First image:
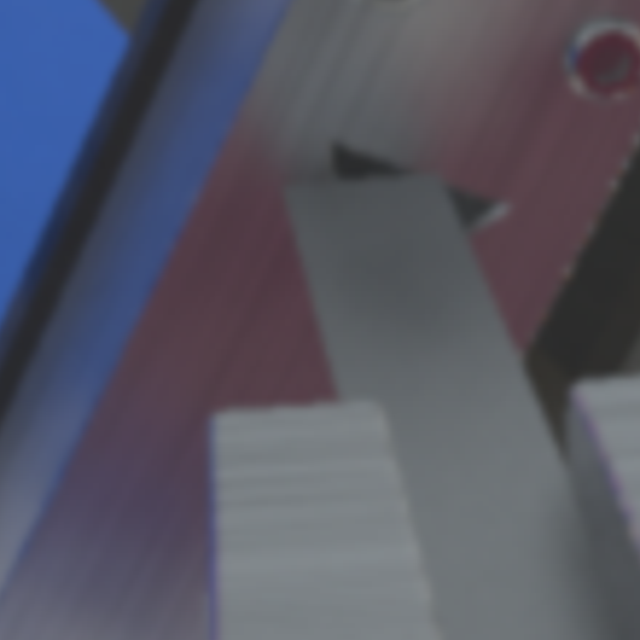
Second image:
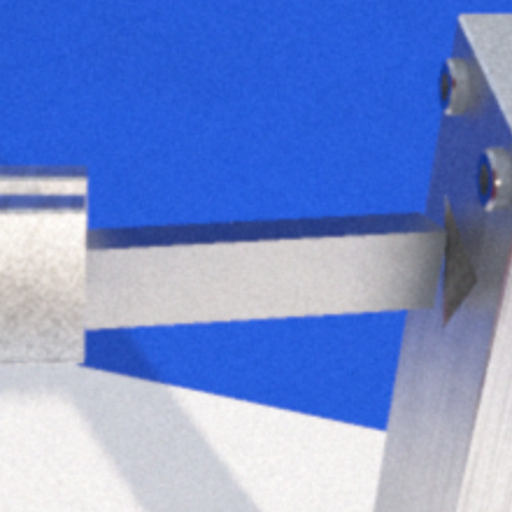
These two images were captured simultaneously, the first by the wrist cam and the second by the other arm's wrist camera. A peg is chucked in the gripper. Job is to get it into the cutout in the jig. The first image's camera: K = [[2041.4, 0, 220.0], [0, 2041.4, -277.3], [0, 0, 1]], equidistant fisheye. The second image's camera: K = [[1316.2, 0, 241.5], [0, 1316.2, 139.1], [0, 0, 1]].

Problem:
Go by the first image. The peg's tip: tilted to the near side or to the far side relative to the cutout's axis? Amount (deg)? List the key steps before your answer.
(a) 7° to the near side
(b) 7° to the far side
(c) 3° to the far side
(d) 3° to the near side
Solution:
If it were straight, the peg would be seen about 27° from end-on
It's seen about 30° from end-on
Its tail end leans 30 - 27 = 3° to the far side, so its tip points to the near side
Answer: d

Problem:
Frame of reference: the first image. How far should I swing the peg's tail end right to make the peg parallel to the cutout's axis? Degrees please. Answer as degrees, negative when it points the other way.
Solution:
-1

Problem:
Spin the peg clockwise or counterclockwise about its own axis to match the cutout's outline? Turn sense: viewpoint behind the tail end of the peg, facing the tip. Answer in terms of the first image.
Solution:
Clockwise

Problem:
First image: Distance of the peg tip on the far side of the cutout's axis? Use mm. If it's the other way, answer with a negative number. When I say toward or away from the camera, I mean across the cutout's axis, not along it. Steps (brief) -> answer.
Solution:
The first image: tip at [360, 219], cutout at [393, 223]
The second image: tip at [433, 250], cutout at [454, 267]
Let g be the gap along the axis, d the offset away from the first image's camera, and s the offset to the right in the first image
s ≈ -2.1 mm
In the first image it looks -1.0 mm out along the axis: 0.45 g + 0.89 d + 0.01 s = -1.0
In the second image it looks 2.2 mm out along the axis: 0.96 g - 0.01 d - 0.27 s = 2.2
Solving: g = 1.7 mm, d = -1.9 mm
Answer: -1.9

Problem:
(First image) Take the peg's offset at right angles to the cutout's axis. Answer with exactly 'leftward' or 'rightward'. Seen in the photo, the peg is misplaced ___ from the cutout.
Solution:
leftward

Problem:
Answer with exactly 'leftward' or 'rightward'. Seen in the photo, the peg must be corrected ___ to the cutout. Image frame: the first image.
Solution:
rightward
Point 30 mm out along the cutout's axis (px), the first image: [467, 448]
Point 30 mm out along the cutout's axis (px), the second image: [165, 269]
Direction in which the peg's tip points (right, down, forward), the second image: [0.99, -0.04, 0.13]
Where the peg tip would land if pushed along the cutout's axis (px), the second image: [448, 250]
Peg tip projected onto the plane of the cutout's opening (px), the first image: [357, 209]

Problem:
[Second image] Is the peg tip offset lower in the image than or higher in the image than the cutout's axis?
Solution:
Higher

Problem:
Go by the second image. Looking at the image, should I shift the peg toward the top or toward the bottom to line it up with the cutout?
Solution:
Shift it toward the bottom of the image.

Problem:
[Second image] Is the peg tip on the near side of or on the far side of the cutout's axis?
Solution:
Far side

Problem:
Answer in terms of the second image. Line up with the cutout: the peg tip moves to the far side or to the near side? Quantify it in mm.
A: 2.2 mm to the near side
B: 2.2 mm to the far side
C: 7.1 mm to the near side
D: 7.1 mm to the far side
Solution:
A
